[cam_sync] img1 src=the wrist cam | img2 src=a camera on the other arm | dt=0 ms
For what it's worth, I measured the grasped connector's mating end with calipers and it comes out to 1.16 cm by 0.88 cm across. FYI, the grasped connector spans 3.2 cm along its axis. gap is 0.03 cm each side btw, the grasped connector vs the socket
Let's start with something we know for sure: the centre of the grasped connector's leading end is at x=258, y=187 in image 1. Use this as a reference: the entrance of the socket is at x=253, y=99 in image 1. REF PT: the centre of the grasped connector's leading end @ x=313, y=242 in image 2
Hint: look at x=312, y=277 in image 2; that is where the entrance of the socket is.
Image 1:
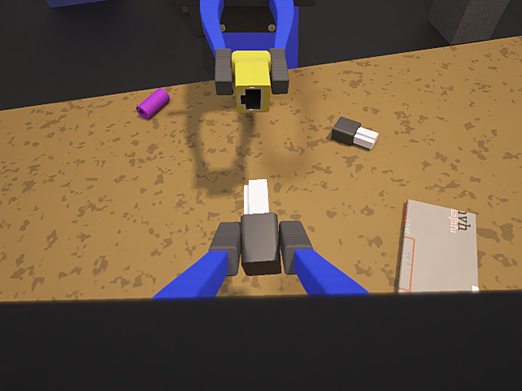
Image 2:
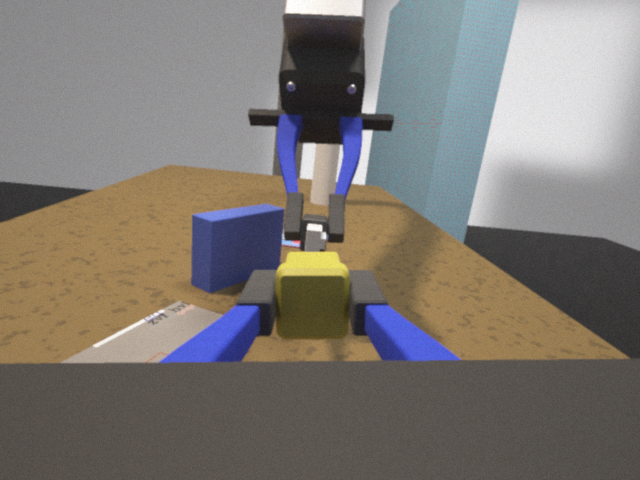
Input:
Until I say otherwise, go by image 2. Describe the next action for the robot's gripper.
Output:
Twist the grasped connector 5.9° clockwise, as seen from its rear end. Then push it straight in.

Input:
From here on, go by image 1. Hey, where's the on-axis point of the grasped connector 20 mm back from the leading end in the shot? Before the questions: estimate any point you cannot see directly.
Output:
x=260, y=235

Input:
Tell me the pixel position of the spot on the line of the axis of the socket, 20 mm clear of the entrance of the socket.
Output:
x=255, y=131

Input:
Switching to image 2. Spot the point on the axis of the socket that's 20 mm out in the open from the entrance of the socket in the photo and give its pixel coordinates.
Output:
x=312, y=260

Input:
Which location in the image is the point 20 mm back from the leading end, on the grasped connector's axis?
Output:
x=313, y=234

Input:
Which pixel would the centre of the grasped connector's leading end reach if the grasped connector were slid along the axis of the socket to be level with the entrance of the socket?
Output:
x=312, y=276

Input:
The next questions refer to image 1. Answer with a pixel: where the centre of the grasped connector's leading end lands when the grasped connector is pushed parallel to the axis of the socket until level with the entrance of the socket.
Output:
x=253, y=99
